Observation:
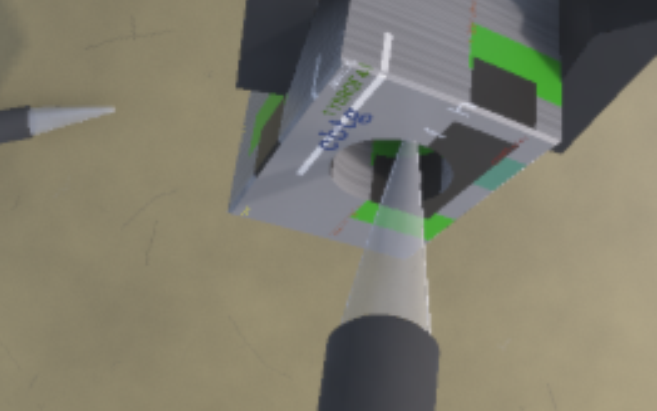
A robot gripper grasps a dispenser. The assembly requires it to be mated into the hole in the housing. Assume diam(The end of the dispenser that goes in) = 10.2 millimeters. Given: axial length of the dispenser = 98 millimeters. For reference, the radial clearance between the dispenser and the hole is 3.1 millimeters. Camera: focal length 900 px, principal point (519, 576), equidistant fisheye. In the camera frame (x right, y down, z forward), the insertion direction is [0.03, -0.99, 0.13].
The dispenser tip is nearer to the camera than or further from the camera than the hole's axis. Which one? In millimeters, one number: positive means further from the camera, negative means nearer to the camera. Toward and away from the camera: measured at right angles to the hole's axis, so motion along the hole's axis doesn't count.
-7.5
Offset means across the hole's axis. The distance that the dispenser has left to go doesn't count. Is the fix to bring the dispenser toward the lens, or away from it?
Away from the lens, 7.5 mm.
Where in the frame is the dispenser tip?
(409, 145)
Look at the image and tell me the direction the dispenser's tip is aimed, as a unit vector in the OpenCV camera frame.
[0.03, -0.95, 0.32]
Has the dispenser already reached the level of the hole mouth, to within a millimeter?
Yes
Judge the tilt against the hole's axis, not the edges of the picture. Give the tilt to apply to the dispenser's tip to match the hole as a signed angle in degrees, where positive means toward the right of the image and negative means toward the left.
-2°
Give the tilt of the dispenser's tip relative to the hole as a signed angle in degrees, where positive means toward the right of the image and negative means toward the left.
+2°
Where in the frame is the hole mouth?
(390, 173)
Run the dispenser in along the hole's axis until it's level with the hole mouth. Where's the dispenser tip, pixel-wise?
(409, 143)
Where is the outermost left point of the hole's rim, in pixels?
(329, 169)
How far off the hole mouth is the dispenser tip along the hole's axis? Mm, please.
0.3 mm
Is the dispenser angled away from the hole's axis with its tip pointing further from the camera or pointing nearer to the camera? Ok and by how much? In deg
11 deg further
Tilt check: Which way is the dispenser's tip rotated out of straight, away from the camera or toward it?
The tip is rotated 11° away from the camera.
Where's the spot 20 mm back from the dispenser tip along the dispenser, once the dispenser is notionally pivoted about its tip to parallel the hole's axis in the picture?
(397, 285)
